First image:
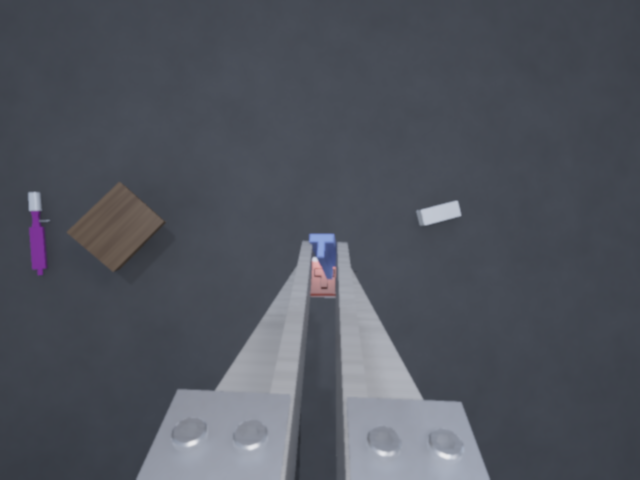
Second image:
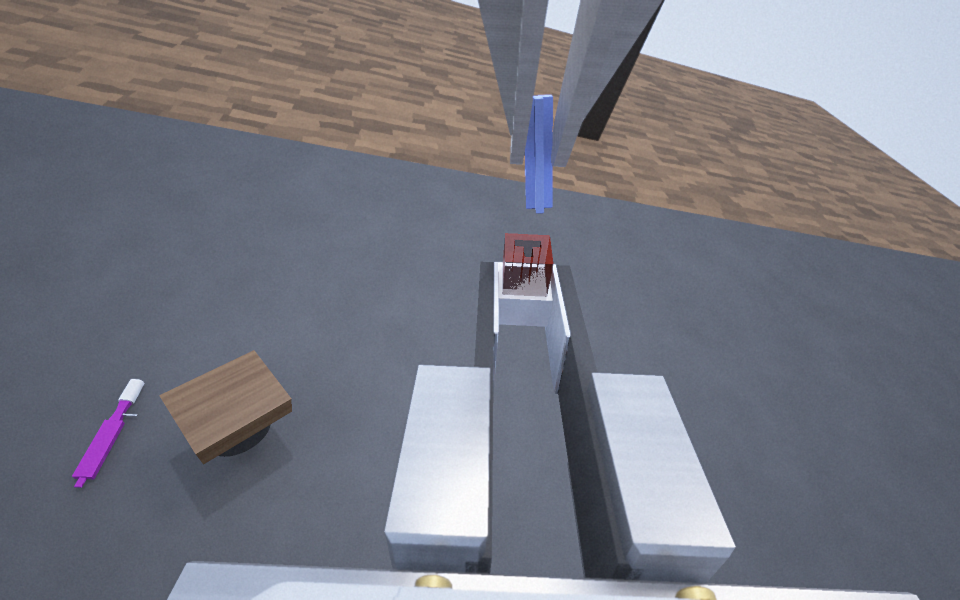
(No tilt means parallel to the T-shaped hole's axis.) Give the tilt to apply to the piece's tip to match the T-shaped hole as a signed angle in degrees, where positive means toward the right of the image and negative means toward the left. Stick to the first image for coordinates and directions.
-6.3°

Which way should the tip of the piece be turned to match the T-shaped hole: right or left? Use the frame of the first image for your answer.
Left

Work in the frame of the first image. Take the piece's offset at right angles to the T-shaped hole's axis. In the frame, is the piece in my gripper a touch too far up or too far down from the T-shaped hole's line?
up

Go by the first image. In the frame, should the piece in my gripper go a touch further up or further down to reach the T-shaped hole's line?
down

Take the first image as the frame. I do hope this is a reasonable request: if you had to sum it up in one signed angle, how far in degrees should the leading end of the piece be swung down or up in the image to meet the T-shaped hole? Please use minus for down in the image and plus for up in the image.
+16.3°

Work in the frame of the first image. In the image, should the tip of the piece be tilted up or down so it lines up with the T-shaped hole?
up

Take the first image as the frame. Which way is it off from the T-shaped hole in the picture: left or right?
Right

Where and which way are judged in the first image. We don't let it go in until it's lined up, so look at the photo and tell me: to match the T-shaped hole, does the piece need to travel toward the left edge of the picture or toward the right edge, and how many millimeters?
Toward the left edge, 2 mm
